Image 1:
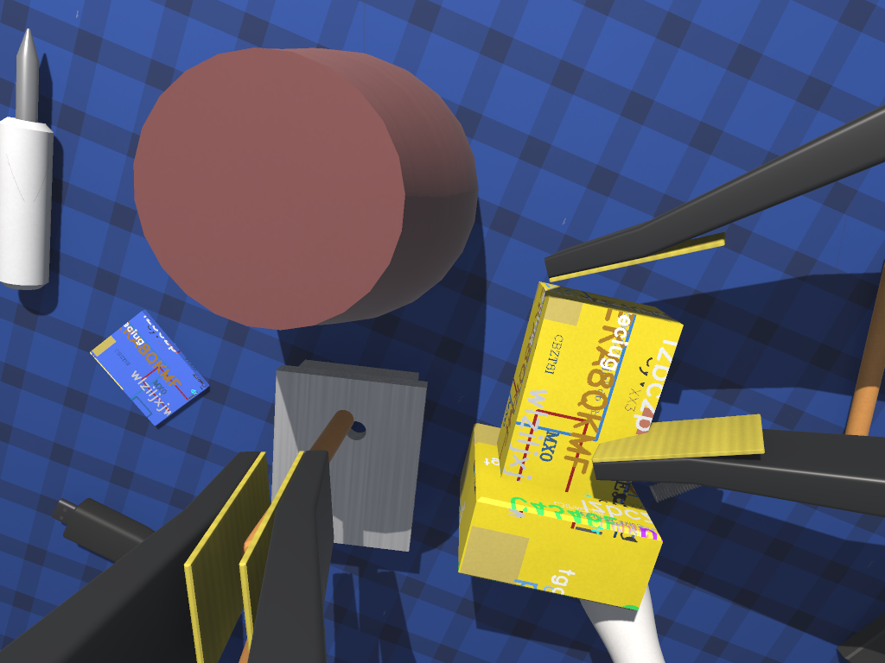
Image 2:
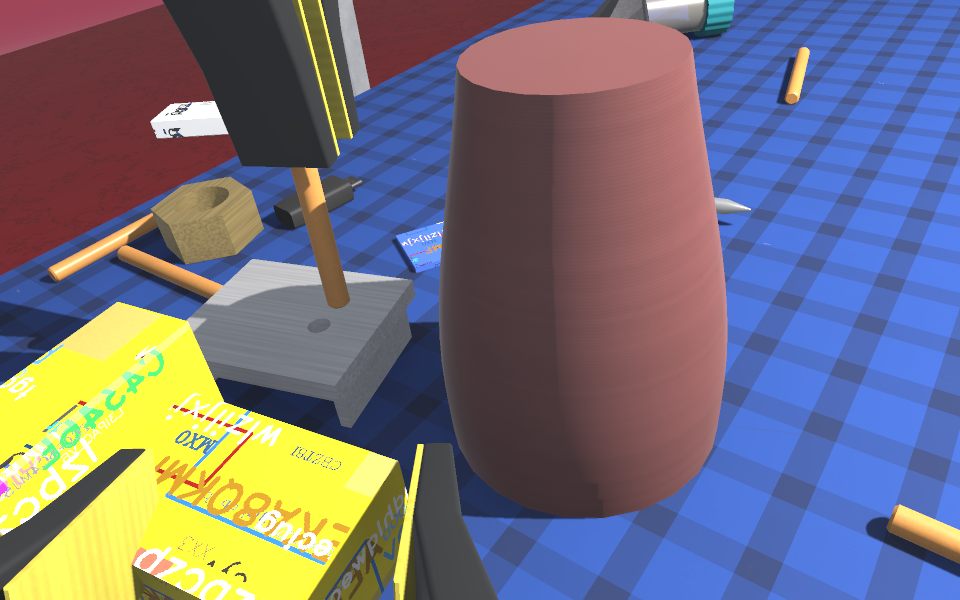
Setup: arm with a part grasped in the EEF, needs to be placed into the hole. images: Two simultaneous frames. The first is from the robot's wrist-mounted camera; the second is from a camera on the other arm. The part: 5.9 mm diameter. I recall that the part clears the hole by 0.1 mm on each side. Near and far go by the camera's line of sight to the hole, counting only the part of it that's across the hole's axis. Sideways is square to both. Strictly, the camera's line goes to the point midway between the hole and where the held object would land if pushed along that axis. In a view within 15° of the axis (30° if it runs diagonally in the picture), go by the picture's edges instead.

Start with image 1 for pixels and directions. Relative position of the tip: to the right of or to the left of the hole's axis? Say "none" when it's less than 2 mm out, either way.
left
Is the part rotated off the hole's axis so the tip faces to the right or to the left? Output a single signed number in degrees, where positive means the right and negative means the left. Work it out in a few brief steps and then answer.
Tip at x=344, y=418
10 mm back along its center line: x=334, y=433
If it were straight, that would be at x=336, y=433
The difference has a component of 1.8 px to the left
At about 3.7 px/mm, that's 1.8 / 3.7 = 0.5 mm
Its tail end leans asin(0.5 / 10) = 3° that way, so its tip points to the right
Final answer: +3
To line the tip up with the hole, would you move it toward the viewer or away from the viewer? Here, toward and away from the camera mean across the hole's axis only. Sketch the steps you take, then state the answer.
Image 1: tip at x=344, y=418, hole at x=356, y=430
Image 2: tip at x=339, y=303, hole at x=319, y=325
Let g be the gap along the axis, d the offset away from image 1's camera, and s the offset to the right in image 1
s ≈ -4.7 mm
In image 1 it looks -1.9 mm out along the axis: 0.44 g + 0.9 d + 0.03 s = -1.9
In image 2 it looks 4.0 mm out along the axis: 0.81 g + 0.51 d - 0.28 s = 4.0
Solving: g = 6.6 mm, d = -5.2 mm
Final answer: away
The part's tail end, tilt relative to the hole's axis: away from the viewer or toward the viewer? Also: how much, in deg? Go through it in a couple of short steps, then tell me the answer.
If it were straight, the part would be seen about 26° from end-on
It's seen about 29° from end-on
Its tail end leans 29 - 26 = 3° away from the viewer, so its tip points toward the viewer
Final answer: 3° away
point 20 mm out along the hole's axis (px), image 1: x=342, y=461
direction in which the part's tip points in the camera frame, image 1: [0.11, -0.27, 0.96]
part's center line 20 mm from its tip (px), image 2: x=321, y=235
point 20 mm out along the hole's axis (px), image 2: x=299, y=263
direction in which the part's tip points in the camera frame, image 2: [0.11, 0.84, 0.54]
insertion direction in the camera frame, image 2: [0.11, 0.80, 0.59]
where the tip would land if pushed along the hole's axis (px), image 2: x=344, y=322
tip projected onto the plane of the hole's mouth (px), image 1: x=348, y=409
